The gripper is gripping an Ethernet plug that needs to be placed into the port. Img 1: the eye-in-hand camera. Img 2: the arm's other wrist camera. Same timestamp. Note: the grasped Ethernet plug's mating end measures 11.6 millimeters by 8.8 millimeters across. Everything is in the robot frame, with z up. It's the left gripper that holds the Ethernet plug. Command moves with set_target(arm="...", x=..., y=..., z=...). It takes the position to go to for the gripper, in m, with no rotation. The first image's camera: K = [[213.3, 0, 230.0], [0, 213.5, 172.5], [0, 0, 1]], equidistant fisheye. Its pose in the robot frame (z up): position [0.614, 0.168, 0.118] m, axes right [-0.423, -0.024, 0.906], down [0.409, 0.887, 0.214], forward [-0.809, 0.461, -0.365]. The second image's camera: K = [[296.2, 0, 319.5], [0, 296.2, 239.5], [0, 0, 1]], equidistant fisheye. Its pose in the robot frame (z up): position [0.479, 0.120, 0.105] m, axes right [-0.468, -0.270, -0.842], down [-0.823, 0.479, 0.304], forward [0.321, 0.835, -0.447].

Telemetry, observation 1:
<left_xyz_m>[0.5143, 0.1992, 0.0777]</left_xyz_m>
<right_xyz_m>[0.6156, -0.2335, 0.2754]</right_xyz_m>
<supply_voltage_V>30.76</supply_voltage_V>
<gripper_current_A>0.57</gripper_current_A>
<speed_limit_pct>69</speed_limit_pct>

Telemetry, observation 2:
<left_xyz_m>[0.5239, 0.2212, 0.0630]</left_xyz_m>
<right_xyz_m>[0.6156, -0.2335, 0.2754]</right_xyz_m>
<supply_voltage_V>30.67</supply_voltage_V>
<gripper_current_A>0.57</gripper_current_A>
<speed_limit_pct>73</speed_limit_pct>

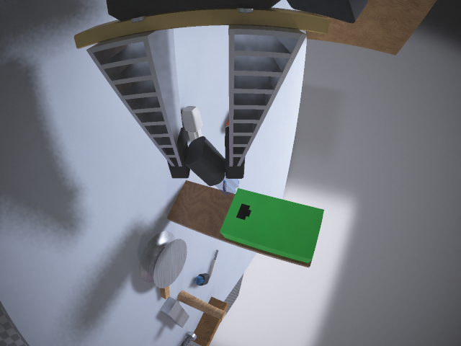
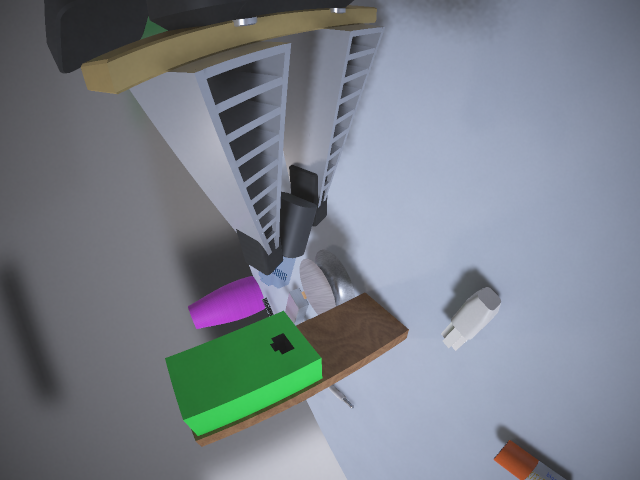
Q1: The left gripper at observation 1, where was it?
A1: [0.5143, 0.1992, 0.0777]
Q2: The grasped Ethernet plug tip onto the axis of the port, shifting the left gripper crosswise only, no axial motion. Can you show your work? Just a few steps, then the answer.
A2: Now at [0.5239, 0.2212, 0.0630]
Move by [0.0000, 0.0000, 0.0007]
x: 0.5239 + 0.0000 = 0.5239
y: 0.2212 + 0.0000 = 0.2212
z: 0.0630 + 0.0007 = 0.0637
Final answer: set_target(arm="left", x=0.5239, y=0.2212, z=0.0637)
